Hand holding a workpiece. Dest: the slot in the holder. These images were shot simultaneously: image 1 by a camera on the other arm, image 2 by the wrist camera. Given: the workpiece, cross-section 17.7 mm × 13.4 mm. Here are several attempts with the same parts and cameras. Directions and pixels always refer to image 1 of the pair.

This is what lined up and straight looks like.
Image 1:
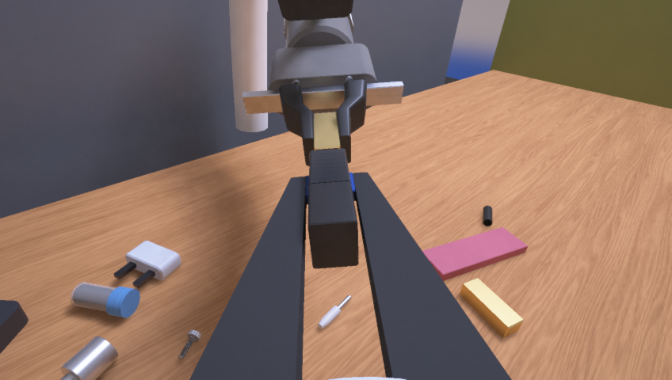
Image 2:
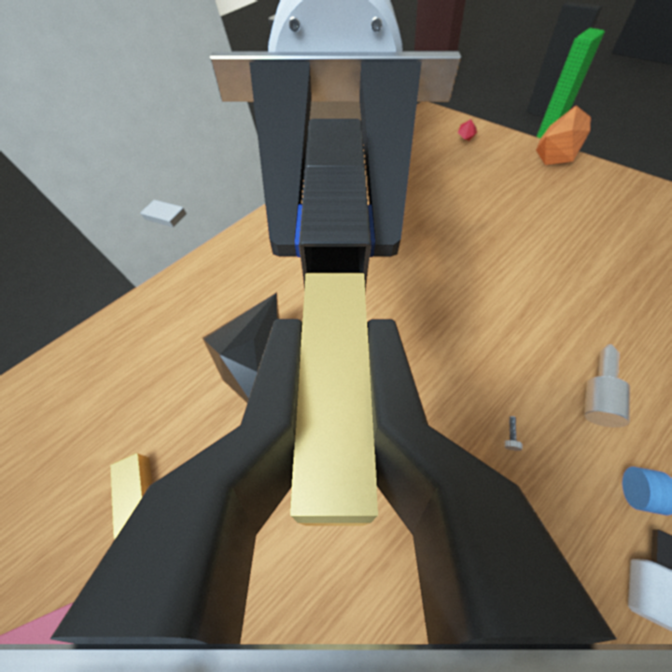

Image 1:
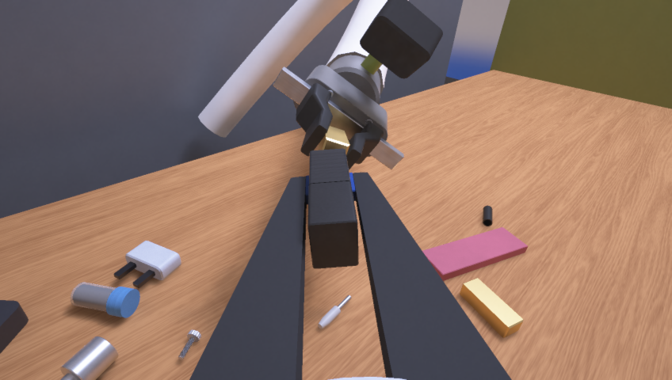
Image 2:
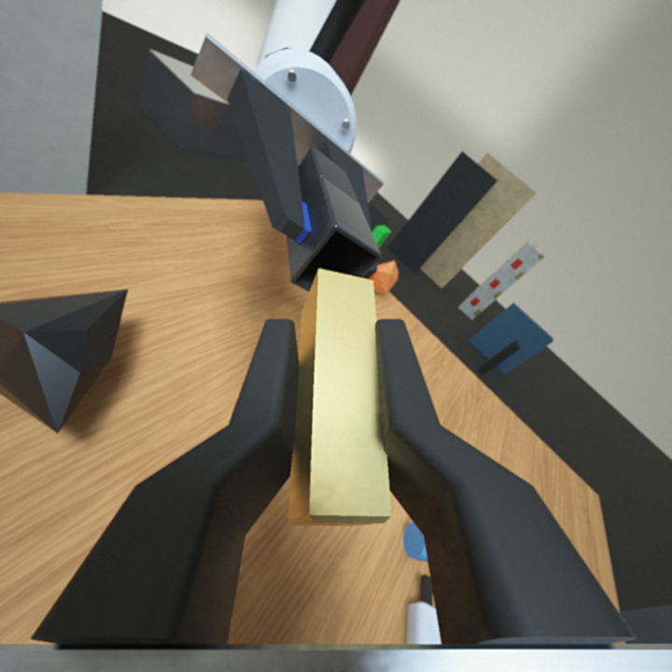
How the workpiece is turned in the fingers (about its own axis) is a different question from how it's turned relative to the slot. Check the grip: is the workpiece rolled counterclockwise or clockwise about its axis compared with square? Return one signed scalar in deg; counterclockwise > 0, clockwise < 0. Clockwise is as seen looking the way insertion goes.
-17.6
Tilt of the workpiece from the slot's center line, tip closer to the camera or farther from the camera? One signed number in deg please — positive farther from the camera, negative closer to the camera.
-13.9
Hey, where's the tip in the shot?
(332, 157)
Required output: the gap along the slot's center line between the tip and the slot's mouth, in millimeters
12.7

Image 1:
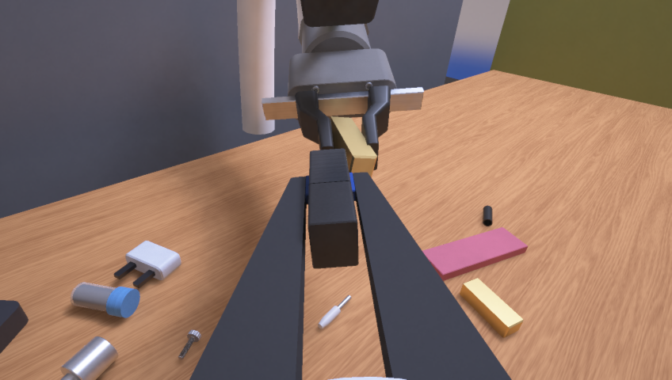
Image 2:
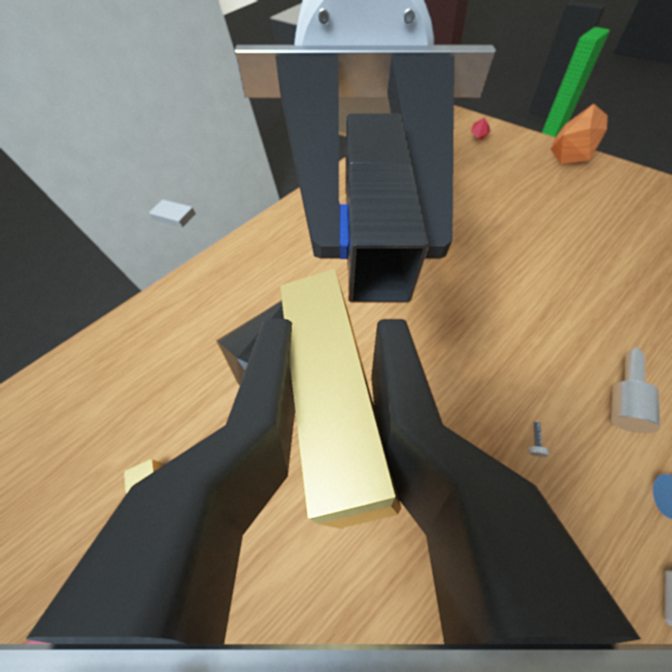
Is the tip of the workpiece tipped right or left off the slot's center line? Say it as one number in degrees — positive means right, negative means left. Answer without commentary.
10.2
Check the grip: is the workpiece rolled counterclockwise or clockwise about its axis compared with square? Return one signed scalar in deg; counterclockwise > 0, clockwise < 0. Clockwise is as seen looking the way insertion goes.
13.0
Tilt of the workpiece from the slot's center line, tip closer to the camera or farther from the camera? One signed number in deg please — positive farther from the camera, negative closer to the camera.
4.8
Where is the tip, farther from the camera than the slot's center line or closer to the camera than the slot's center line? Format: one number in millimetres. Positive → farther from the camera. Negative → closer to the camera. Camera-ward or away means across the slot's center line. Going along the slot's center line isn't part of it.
6.2
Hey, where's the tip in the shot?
(361, 171)
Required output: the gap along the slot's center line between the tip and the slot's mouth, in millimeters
2.9
